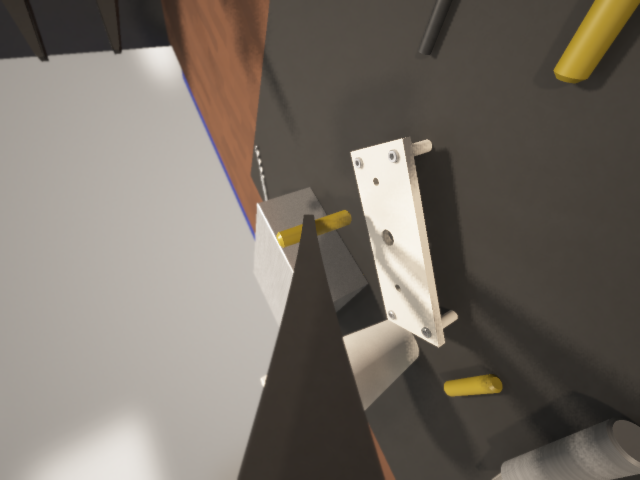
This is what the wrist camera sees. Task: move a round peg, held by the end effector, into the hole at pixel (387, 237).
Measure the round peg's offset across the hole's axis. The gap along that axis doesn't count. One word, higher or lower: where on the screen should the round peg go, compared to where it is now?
lower
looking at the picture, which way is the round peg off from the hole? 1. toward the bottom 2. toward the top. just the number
2
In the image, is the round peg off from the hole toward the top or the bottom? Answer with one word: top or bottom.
top
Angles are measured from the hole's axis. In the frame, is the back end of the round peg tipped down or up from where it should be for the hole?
up
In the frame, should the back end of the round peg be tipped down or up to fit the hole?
down
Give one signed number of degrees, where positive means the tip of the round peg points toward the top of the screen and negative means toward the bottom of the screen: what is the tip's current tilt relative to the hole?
-2
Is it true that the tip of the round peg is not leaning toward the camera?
No
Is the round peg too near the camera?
No
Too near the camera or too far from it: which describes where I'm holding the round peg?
Too far from it.
